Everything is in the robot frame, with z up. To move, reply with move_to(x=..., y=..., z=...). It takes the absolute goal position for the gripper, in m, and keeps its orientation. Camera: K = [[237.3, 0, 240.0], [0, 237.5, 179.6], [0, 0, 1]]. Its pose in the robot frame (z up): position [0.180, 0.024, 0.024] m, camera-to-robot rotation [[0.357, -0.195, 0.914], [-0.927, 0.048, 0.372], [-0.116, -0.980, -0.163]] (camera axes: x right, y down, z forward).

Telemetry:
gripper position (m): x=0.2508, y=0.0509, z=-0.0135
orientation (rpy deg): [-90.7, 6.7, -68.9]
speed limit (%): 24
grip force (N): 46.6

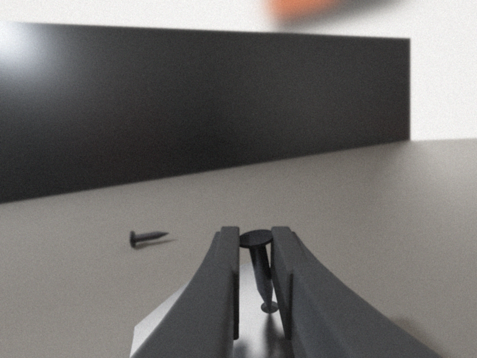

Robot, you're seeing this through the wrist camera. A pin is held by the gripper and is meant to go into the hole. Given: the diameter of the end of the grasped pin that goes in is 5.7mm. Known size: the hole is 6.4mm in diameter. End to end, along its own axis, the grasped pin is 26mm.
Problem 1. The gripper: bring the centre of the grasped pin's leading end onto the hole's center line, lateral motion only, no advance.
move_to(x=0.2526, y=0.0513, z=-0.0135)
